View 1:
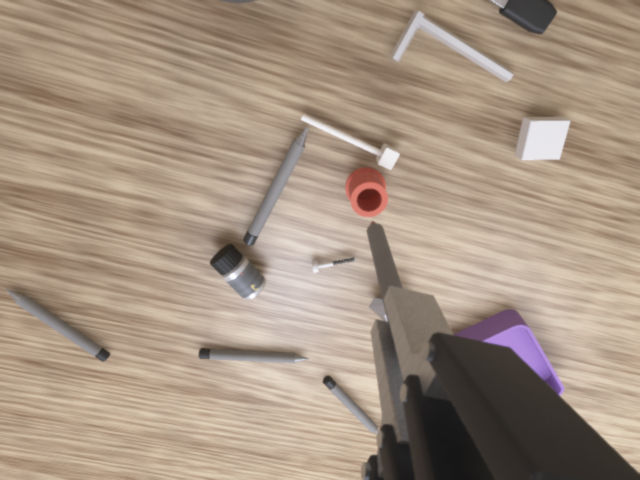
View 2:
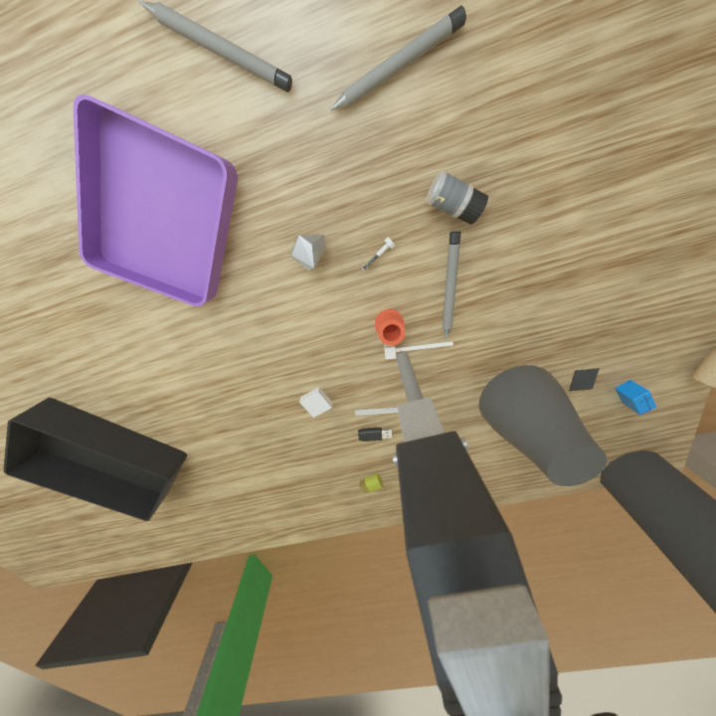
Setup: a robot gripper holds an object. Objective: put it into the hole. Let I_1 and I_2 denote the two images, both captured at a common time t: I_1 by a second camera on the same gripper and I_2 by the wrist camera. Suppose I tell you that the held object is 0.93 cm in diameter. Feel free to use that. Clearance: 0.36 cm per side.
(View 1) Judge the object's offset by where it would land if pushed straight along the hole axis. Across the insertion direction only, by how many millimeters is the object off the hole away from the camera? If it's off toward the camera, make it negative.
-2.8 mm
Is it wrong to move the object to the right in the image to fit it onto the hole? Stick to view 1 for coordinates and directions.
No
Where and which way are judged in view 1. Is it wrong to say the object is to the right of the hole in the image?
Yes
